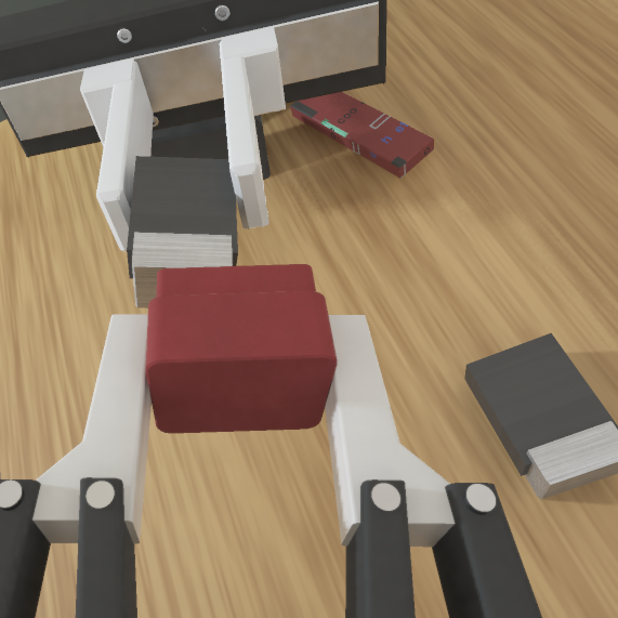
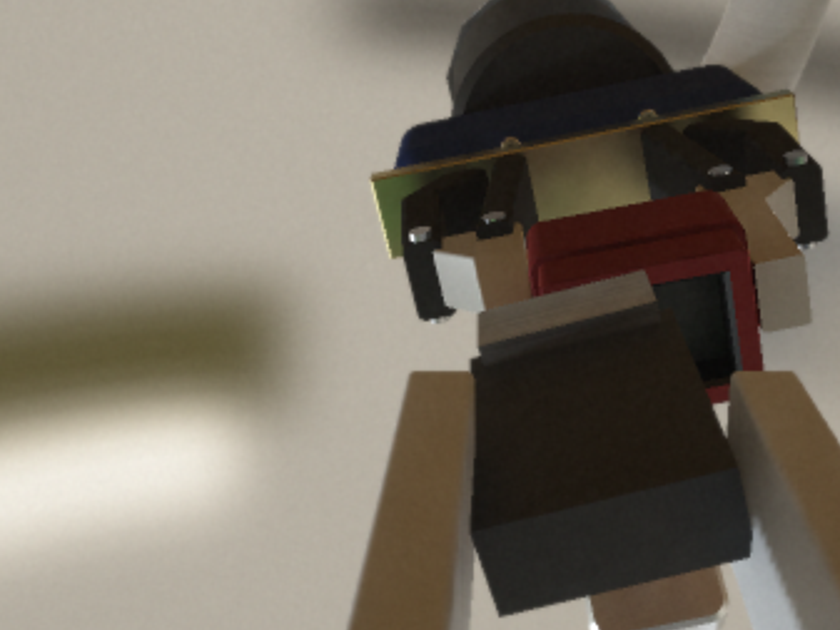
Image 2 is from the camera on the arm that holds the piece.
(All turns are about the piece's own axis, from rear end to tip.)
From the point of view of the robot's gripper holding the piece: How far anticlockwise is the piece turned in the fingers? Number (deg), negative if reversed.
15
